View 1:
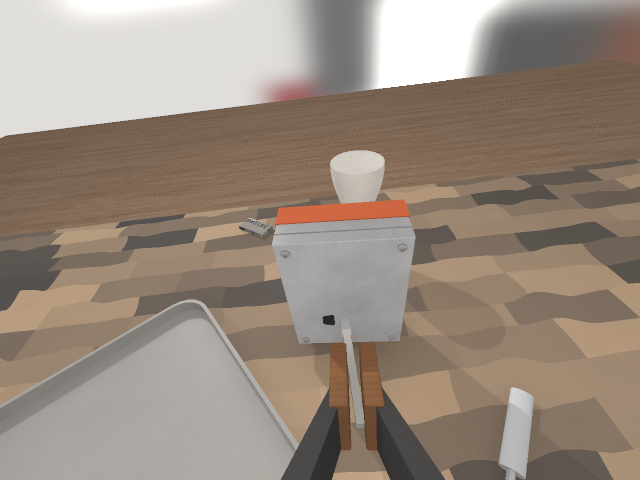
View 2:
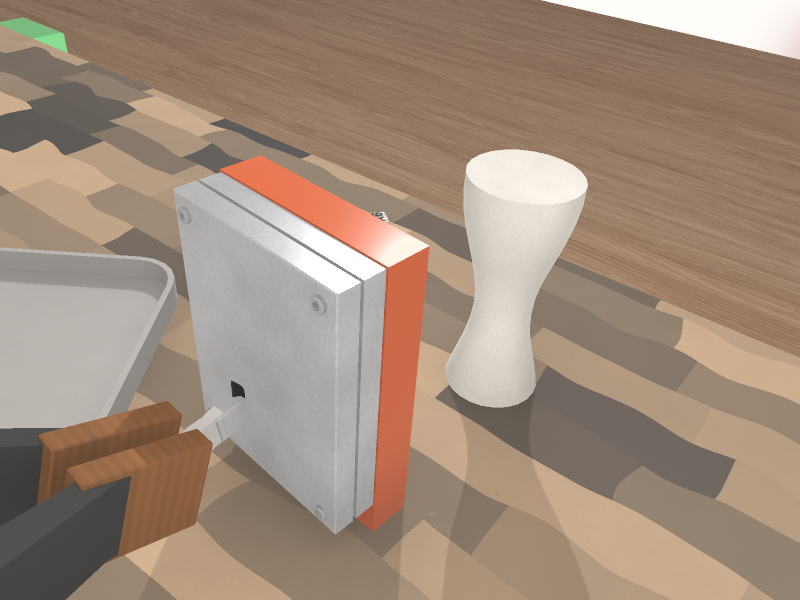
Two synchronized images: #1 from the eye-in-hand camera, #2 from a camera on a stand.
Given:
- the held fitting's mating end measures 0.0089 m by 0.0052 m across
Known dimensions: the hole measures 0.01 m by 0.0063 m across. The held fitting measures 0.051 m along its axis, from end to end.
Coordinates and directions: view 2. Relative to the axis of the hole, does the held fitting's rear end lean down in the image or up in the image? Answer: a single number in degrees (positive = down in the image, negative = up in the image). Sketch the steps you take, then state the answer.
Tip at (244, 402)
10 mm back along its center line: (217, 425)
If it were straight, that would be at (214, 420)
The difference has a component of 5.8 px down in the image
At about 3.63 px/mm, that's 5.8 / 3.63 = 1.6 mm
Its rear end leans asin(1.6 / 10) = 9° that way, so its tip points up in the image
Answer: 9

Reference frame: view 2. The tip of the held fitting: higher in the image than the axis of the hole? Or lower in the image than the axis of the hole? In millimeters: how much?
2.7 mm lower

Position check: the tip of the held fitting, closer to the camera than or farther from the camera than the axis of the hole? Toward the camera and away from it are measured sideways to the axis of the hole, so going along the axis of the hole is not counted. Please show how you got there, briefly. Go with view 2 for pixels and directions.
View 2: tip at (244, 402), hole at (238, 395)
View 1: tip at (344, 319), hole at (328, 320)
Let g be the gap along the axis, d the offset away from view 2's camera, and s the offset downward in view 2
s ≈ 2.7 mm
In view 2 it looks -0.4 mm out along the axis: 0.92 g + 0.39 d = -0.4
In view 1 it looks 8.7 mm across the axis (right is positive): -0.6 d + 0.8 s = 8.7
Solving: g = 4.2 mm, d = -10.9 mm
Answer: closer

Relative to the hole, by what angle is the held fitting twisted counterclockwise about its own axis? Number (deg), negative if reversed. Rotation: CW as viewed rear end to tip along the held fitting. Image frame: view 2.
0
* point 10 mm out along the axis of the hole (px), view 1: (328, 335)
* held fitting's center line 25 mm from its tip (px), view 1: (351, 365)
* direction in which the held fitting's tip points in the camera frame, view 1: [-0.08, -0.73, 0.68]
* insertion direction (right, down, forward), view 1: [0.03, -0.65, 0.76]
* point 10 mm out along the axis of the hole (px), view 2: (210, 411)
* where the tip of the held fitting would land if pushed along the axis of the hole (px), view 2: (256, 395)
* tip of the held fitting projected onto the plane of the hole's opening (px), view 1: (344, 313)
